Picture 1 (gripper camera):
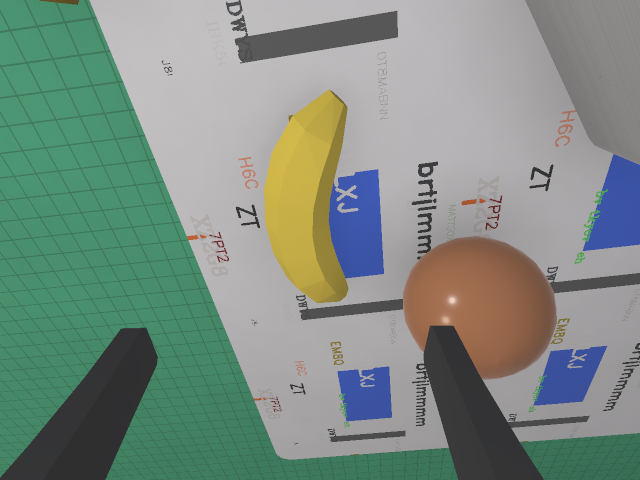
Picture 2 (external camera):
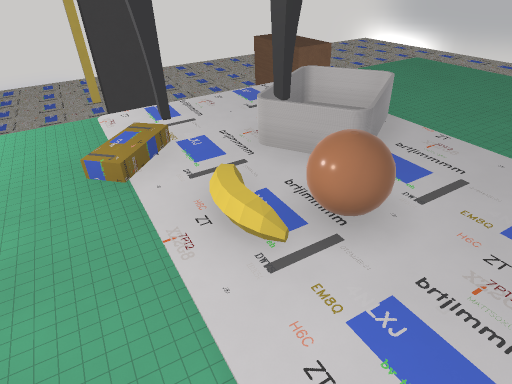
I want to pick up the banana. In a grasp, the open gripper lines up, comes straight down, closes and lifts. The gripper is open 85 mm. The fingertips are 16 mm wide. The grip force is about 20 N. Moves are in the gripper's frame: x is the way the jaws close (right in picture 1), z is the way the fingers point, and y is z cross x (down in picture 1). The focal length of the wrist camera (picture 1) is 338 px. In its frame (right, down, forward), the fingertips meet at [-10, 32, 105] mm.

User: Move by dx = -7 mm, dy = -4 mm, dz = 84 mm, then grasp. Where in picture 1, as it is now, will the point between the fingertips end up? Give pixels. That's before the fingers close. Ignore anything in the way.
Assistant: [286, 209]

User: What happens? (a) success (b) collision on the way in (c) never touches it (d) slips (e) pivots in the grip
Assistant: a
